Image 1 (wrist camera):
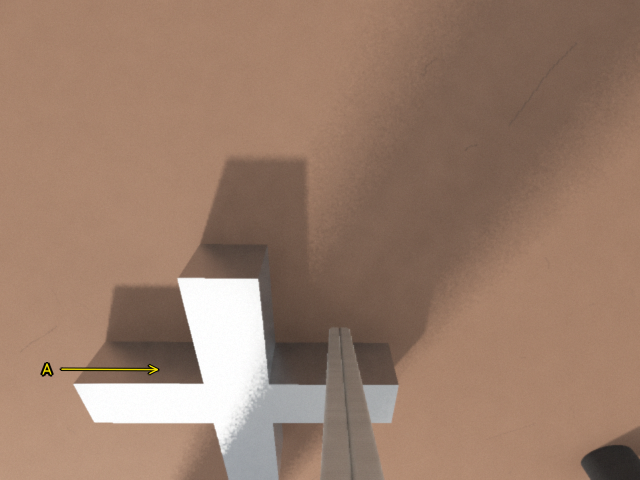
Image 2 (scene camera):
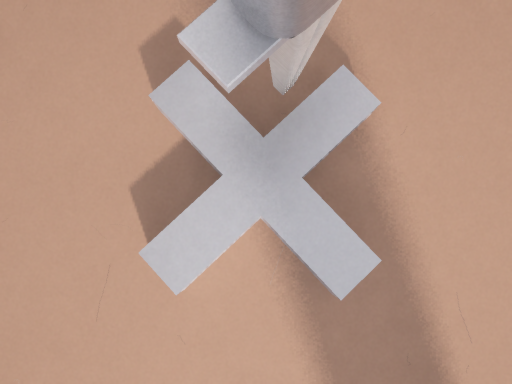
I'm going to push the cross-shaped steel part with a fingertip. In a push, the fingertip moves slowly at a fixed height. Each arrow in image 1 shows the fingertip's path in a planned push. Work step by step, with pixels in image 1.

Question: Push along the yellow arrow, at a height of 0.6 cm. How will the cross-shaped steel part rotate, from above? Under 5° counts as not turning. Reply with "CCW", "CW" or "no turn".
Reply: Center of mass: [245, 381]
Path: [61, 369] to [157, 369]
The line of the push goes through the center of mass.
That leaves almost no lever to turn it.
Answer: no turn
